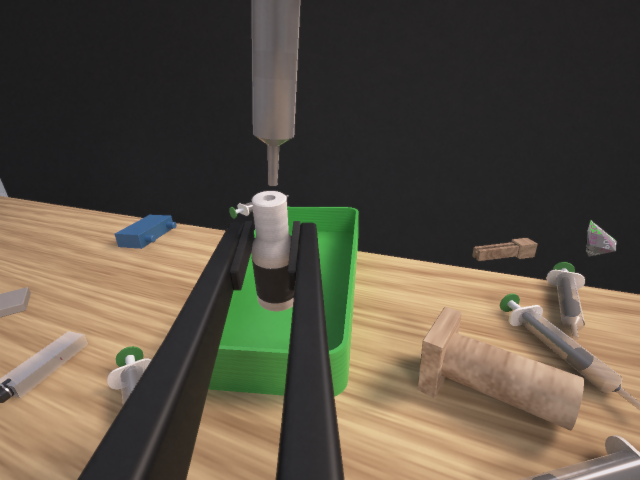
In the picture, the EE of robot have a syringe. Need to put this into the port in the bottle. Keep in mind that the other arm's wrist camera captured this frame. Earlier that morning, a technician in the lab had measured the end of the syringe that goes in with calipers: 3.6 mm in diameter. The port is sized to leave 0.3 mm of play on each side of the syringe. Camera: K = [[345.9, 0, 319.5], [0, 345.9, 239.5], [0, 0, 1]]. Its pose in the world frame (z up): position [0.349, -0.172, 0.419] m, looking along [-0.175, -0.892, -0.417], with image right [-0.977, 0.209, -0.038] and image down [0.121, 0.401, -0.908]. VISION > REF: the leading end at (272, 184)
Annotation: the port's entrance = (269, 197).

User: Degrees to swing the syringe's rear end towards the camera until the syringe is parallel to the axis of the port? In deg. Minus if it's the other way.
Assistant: 3
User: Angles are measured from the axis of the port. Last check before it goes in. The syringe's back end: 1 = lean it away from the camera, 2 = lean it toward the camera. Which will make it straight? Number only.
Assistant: 2
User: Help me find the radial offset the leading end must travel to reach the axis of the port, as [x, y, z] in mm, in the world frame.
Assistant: [1.6, 0.6, -0.1]
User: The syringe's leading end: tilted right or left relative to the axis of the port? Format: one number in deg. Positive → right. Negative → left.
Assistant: -6
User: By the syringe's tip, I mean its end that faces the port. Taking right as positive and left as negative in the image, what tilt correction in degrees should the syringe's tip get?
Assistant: 6°
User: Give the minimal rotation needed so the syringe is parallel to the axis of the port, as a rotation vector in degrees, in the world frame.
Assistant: [-2, 6, -1]
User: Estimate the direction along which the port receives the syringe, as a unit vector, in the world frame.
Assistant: [0.00, -0.15, -0.99]
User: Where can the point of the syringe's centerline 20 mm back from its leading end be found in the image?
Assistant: (273, 118)
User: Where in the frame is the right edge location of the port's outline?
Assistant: (275, 197)
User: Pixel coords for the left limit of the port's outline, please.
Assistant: (262, 198)
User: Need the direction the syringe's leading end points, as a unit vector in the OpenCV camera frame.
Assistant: [-0.08, 0.87, 0.49]
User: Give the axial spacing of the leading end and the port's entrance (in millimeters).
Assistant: 4.2
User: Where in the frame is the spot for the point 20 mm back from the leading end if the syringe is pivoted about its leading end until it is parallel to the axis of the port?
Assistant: (267, 119)
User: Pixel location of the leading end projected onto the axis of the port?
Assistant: (267, 185)
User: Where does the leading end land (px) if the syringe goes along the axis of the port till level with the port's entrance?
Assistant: (273, 196)
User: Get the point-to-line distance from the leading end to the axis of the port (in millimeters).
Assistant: 1.7
